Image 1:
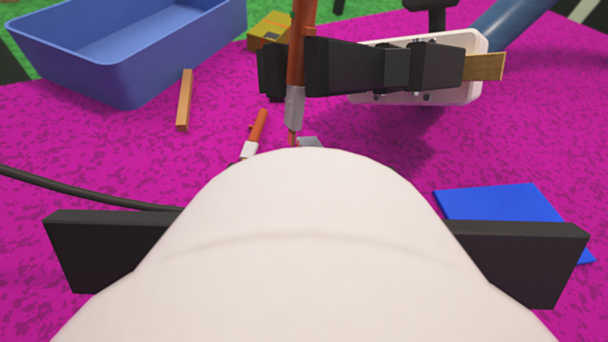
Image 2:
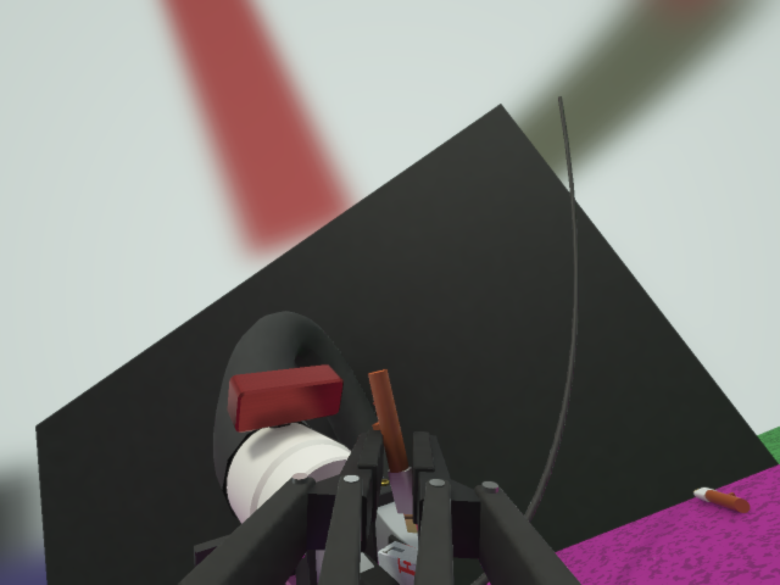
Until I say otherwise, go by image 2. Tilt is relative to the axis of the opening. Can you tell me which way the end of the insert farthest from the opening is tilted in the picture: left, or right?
Left
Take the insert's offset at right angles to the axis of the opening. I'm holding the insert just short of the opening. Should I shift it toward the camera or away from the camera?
I should shift it toward the camera.
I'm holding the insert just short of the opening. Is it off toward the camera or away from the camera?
It's off away from the camera.
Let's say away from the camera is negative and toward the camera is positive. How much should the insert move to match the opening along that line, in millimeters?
+6.8 mm
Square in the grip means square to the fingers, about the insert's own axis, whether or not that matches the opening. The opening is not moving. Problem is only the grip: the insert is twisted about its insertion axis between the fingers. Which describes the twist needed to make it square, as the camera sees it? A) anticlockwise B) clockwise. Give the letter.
A
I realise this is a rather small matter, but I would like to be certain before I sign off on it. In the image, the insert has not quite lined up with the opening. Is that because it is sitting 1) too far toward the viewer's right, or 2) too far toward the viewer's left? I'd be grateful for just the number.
1
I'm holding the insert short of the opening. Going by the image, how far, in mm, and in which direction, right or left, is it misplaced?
6.7 mm, right
